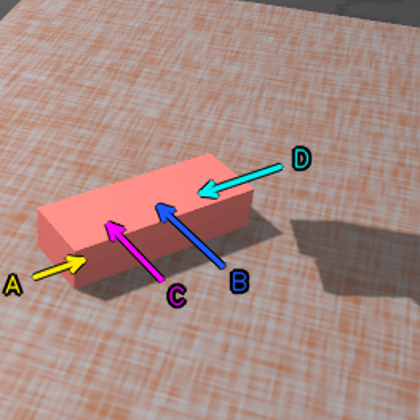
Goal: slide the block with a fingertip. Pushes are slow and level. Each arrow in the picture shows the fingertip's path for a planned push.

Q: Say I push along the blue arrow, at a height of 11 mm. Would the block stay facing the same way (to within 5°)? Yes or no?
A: No
